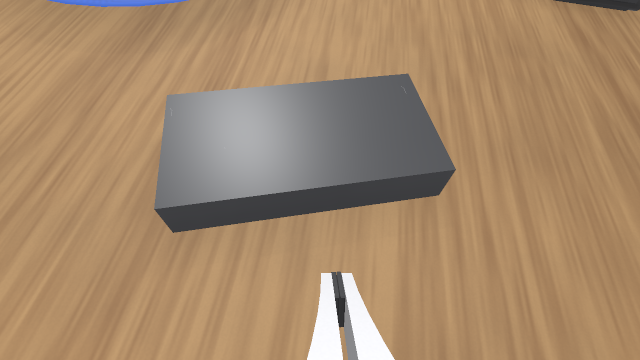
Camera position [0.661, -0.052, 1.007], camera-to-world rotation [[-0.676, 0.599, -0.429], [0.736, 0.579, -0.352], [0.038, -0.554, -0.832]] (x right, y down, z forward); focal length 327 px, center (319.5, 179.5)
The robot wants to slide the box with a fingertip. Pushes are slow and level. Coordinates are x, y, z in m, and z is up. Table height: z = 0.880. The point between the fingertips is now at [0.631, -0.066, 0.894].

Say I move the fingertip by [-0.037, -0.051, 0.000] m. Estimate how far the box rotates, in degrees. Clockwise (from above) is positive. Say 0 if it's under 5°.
0

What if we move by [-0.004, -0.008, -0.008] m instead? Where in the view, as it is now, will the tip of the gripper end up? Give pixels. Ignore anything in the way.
[326, 268]
